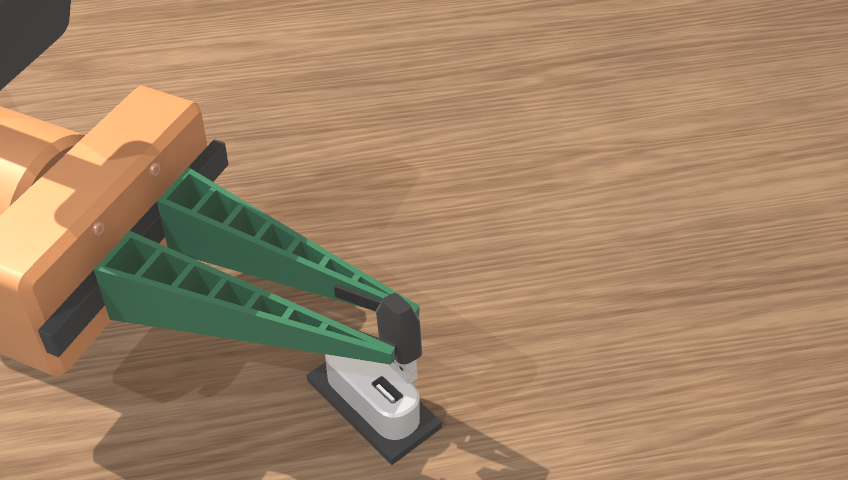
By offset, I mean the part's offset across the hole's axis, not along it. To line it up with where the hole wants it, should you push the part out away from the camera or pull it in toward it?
Push out

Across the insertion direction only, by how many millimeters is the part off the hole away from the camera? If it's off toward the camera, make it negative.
-13.6 mm

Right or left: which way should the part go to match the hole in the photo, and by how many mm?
Left, 6.2 mm

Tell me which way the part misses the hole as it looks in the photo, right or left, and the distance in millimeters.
Right, 6.2 millimeters

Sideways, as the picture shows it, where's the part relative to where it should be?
Too far right

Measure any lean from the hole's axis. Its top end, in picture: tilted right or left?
left

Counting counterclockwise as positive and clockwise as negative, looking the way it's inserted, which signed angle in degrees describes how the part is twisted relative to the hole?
-4.5°

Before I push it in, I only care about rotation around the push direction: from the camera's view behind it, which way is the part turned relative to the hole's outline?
Clockwise

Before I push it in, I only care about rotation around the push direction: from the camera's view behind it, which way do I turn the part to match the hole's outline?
Counterclockwise

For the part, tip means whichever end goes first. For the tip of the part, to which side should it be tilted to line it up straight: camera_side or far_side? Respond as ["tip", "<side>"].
["tip", "far_side"]

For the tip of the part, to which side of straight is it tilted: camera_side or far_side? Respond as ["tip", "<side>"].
["tip", "camera_side"]

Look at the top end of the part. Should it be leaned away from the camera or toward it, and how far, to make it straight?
Toward the camera, 5.2 degrees

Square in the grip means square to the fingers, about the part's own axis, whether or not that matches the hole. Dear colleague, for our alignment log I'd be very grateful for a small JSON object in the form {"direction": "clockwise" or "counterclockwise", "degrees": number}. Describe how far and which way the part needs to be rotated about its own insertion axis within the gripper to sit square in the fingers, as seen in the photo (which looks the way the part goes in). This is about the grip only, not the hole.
{"direction": "counterclockwise", "degrees": 28.9}

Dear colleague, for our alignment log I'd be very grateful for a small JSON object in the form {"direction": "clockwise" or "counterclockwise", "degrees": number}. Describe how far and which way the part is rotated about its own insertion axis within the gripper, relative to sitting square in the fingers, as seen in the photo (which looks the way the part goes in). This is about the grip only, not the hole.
{"direction": "clockwise", "degrees": 28.9}
